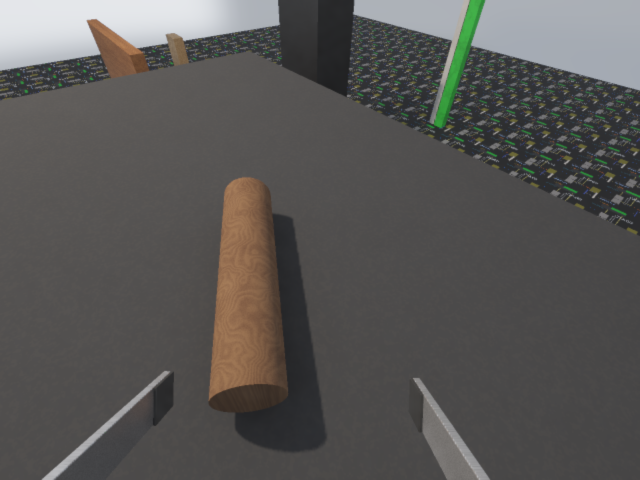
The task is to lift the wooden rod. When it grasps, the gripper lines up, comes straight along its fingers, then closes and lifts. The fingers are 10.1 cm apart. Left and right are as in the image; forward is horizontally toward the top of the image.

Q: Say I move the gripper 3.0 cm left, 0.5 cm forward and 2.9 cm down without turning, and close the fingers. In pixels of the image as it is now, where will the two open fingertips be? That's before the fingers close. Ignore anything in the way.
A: [136, 396] and [335, 401]

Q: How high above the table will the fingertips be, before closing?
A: 3.0 cm

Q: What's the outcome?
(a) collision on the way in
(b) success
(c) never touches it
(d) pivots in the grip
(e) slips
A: e
